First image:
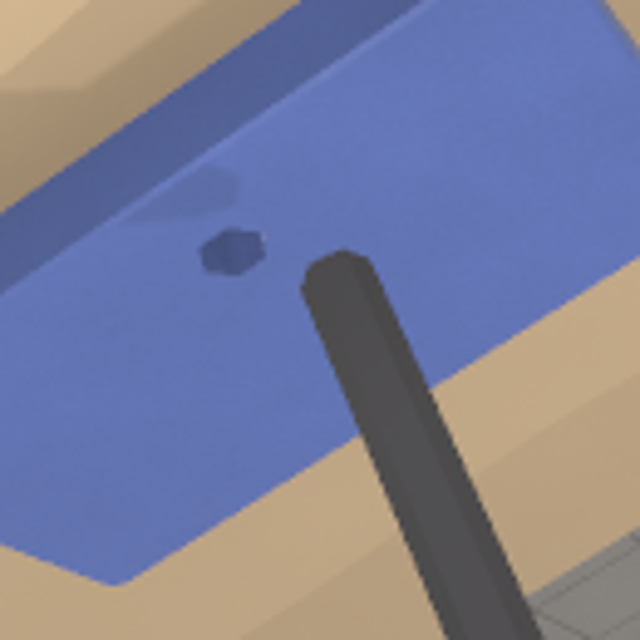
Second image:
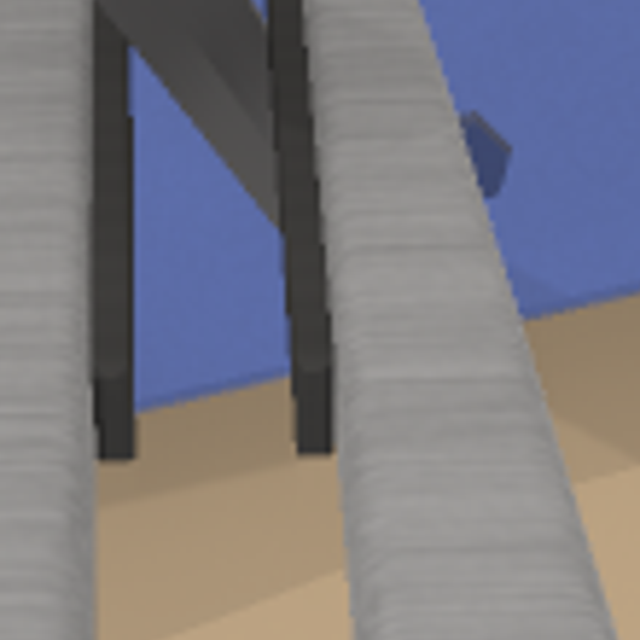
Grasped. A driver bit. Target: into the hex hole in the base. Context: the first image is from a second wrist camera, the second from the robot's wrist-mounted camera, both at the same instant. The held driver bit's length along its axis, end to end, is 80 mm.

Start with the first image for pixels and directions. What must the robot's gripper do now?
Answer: Swing the driver bit's back end 5° left and 4° closer to the camera, pivoting on its tip. Twist it 19° counterclockwise, as seen from its back end. Shift the driver bit 8.6 mm left and 6.2 mm farther from the camera. Then guide it straight in.
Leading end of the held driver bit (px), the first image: (333, 270)
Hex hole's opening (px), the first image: (233, 252)
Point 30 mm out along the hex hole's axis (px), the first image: (299, 496)
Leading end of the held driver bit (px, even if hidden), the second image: (319, 205)
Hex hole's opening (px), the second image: (463, 159)
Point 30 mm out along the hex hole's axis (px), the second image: (460, 115)
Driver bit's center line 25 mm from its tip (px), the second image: (272, 136)
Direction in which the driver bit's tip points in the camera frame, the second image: [0.23, 0.25, 0.94]
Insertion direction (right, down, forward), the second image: [0.17, 0.16, 0.97]
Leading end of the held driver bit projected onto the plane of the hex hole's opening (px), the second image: (327, 217)
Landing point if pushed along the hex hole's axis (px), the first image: (306, 187)
